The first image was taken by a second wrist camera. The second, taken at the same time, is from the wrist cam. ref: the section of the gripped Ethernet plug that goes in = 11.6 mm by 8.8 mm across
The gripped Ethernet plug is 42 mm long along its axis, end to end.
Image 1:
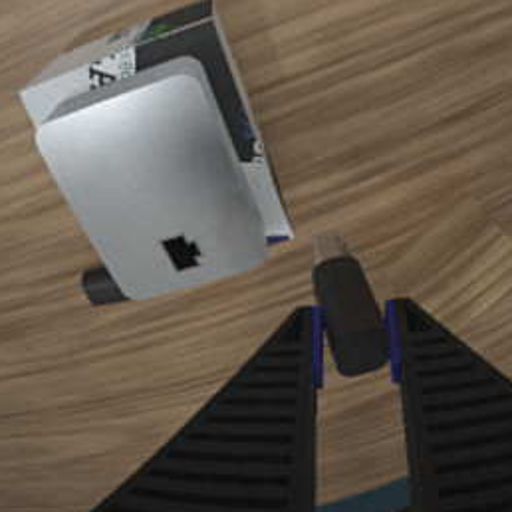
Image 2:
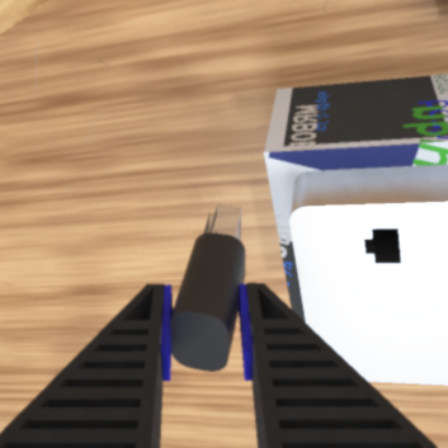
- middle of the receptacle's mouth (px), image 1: x=180, y=253
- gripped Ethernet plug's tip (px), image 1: x=324, y=247
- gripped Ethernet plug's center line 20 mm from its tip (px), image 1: x=341, y=292
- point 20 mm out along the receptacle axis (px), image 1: x=177, y=299
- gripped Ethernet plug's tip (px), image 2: x=229, y=222
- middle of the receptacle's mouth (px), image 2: x=386, y=246
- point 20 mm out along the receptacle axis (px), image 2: x=392, y=300
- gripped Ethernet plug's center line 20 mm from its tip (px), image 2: x=216, y=272
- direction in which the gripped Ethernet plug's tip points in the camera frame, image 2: [0.23, -0.41, 0.88]
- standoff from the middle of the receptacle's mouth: 3.4 mm
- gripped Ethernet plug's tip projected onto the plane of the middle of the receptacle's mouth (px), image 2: x=231, y=215
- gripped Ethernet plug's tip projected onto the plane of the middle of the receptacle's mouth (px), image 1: x=322, y=240

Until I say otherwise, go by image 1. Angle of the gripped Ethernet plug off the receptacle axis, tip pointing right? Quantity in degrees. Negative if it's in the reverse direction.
0

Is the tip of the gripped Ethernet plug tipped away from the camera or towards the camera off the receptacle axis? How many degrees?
0°

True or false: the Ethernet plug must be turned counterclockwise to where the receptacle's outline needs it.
True

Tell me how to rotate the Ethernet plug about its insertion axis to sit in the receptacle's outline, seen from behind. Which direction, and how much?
Counterclockwise, 10 degrees
